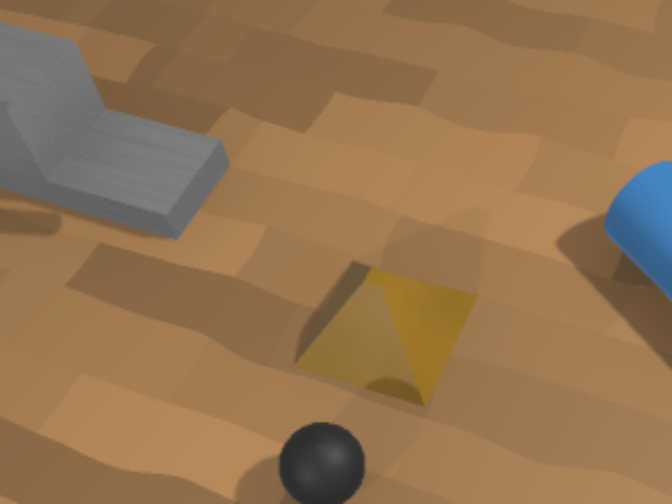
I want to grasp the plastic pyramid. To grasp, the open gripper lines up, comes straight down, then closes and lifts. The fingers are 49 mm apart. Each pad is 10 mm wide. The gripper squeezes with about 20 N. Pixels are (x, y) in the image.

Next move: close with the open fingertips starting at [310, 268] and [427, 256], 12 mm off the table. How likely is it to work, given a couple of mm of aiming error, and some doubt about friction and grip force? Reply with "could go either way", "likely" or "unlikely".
unlikely
